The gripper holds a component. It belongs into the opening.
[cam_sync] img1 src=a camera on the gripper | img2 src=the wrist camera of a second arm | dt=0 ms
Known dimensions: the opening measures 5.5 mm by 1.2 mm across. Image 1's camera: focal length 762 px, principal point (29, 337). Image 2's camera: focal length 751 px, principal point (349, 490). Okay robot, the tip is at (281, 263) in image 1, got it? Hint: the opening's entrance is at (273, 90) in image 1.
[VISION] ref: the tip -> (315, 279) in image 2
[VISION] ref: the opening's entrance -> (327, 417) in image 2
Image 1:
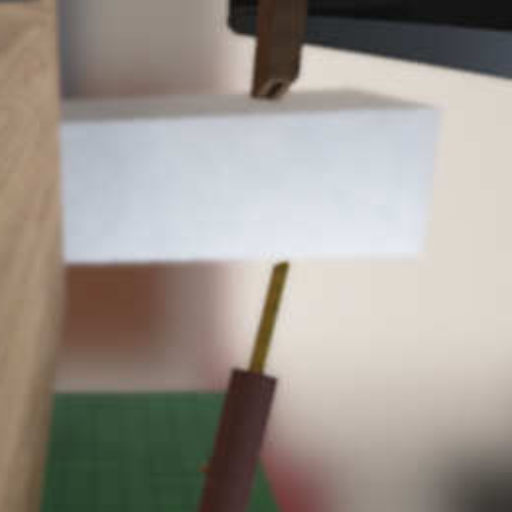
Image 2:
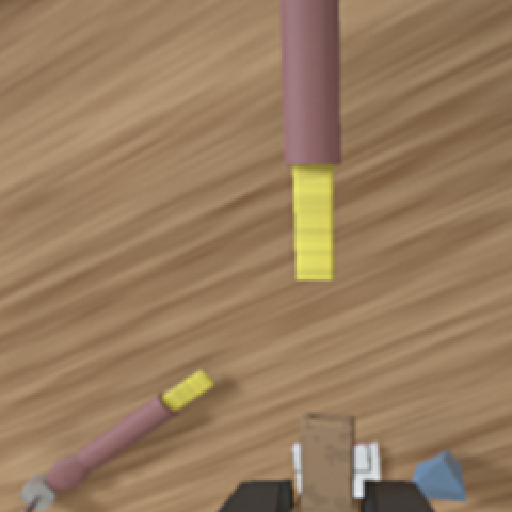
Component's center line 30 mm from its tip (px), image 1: (227, 486)
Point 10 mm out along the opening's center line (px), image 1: (266, 165)
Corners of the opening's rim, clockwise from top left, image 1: (275, 82), (284, 83), (271, 98), (263, 97)
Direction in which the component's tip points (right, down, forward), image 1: [0.24, -0.97, 0.01]
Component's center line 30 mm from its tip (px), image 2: (310, 32)
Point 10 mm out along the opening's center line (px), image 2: (327, 356)
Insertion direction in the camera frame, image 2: [-0.01, 0.87, 0.49]
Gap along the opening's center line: 22.4 mm
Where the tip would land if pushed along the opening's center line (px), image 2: (316, 425)
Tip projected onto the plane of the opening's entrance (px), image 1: (297, 95)
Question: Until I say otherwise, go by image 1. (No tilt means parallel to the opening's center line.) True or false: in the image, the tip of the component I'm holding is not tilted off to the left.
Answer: True
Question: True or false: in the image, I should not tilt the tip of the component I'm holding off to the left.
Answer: False
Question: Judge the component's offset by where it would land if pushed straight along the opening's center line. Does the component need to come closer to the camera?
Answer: Yes.
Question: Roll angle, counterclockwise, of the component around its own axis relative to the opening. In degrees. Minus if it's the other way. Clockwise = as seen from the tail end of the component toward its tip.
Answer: 0.0
